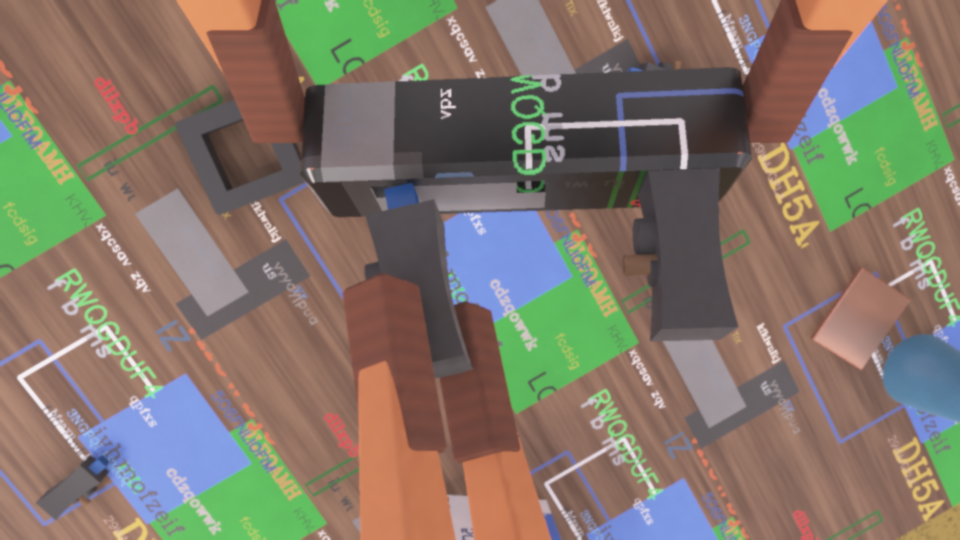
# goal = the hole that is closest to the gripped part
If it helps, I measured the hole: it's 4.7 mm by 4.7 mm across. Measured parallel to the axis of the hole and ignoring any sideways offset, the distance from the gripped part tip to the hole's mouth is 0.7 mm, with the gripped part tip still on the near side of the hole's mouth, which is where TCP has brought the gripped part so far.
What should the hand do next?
Swing the gripped part's tail end 9.6° left and 6.5° away from the camera, pivoting on its tip. Twist it 2.6° clockwise, as seen from its tail end. Move the gripped part 2.1 mm left and 1.8 mm away from the camera. Then guide it straight in.

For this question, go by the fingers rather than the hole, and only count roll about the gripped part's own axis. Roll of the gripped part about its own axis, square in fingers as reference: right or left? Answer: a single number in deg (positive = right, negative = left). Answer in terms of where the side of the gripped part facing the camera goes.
25.1

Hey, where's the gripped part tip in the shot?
(401, 192)

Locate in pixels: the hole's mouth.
(388, 191)

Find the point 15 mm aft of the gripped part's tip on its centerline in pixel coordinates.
(416, 279)

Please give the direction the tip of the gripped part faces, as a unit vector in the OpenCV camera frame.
[-0.19, -0.91, 0.36]

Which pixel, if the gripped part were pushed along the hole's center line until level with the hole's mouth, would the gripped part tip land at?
(401, 187)
